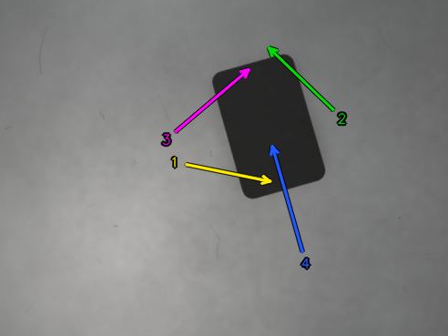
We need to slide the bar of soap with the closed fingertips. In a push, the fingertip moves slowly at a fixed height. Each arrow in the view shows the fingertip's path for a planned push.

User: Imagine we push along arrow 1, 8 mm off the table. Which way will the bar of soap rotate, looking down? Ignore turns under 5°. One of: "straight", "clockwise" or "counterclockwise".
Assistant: counterclockwise
